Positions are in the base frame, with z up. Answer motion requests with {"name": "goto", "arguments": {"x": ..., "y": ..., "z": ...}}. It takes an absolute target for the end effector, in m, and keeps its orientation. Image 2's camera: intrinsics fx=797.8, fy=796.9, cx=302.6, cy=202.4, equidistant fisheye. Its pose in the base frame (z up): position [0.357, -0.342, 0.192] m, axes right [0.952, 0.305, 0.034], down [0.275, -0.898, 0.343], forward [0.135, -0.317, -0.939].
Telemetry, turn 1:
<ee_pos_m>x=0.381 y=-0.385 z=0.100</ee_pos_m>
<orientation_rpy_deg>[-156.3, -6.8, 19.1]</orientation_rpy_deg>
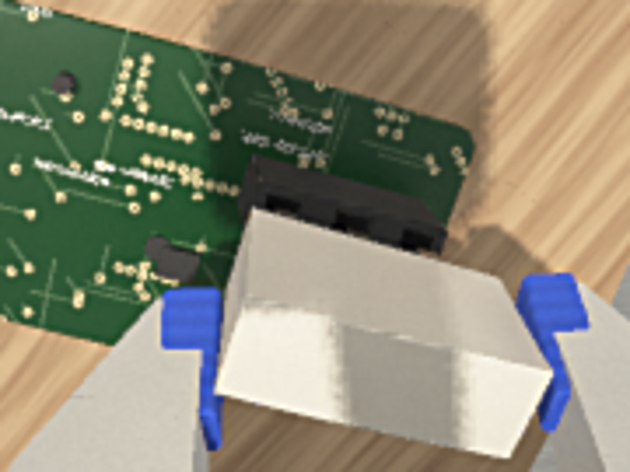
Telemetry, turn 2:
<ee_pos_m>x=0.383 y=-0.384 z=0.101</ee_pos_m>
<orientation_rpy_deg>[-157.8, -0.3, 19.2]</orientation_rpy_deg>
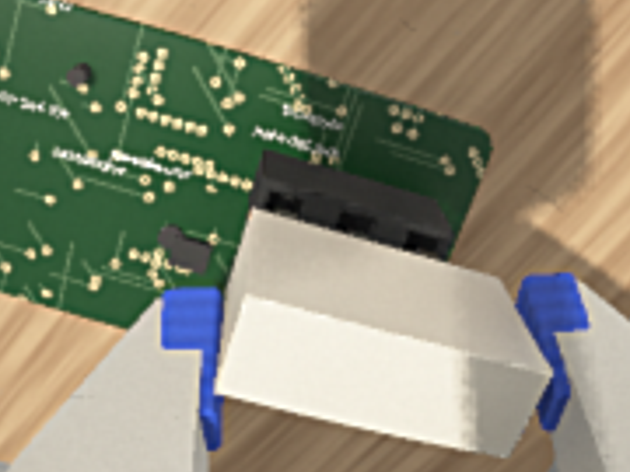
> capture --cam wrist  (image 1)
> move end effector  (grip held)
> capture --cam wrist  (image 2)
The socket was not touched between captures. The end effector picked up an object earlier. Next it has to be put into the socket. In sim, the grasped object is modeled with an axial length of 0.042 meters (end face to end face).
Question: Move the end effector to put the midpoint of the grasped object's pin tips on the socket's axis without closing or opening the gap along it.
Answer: {"name": "goto", "arguments": {"x": 0.383, "y": -0.384, "z": 0.101}}
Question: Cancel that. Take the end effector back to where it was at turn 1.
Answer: {"name": "goto", "arguments": {"x": 0.381, "y": -0.385, "z": 0.100}}
